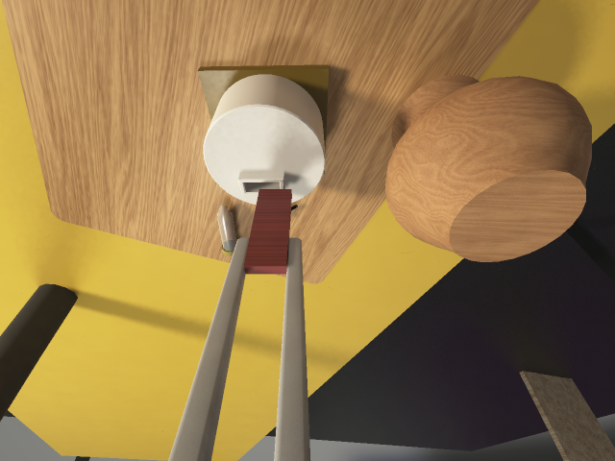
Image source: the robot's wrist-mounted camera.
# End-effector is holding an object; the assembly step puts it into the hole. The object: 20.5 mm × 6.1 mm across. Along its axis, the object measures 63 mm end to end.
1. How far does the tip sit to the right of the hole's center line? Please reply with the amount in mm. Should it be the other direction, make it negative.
9
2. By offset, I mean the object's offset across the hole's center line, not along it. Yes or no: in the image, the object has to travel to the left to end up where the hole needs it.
Yes
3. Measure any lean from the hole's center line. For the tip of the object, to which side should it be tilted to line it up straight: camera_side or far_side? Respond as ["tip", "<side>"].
["tip", "camera_side"]
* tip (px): (275, 192)
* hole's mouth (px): (262, 187)
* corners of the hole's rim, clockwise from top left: (243, 183), (279, 182), (280, 192), (245, 192)
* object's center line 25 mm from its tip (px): (272, 218)
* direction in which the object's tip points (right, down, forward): [0.00, -0.69, 0.72]
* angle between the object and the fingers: 0 degrees
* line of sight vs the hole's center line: 42 degrees
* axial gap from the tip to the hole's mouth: 2 mm
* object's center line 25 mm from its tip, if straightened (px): (273, 221)
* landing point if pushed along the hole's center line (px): (276, 190)
